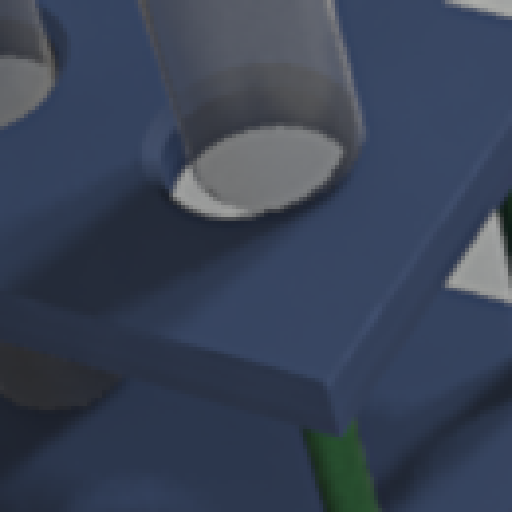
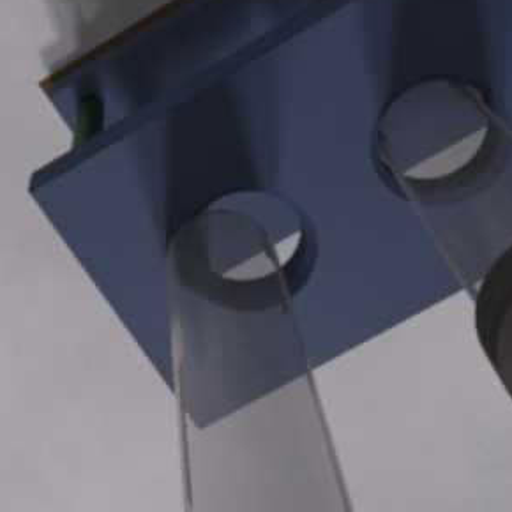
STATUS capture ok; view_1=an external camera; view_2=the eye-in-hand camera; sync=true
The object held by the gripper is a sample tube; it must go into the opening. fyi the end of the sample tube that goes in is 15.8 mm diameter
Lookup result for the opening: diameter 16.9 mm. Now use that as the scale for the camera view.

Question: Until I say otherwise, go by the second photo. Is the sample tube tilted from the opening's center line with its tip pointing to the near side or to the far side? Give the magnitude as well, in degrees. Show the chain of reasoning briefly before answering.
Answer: If it were straight, the sample tube would be seen about 29° from end-on
It's seen about 28° from end-on
Its tail end leans 29 - 28 = 1° to the near side, so its tip points to the far side
Answer: far side, 1 degree
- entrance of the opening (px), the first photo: (248, 138)
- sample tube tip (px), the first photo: (279, 153)
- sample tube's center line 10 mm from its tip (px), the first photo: (254, 69)
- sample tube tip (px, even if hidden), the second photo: (220, 258)
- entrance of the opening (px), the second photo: (248, 250)
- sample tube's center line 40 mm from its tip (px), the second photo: (254, 441)
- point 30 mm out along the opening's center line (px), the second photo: (279, 378)
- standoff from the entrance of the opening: 0.3 mm
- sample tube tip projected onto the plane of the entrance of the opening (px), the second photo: (220, 257)
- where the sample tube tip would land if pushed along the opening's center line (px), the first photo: (280, 156)
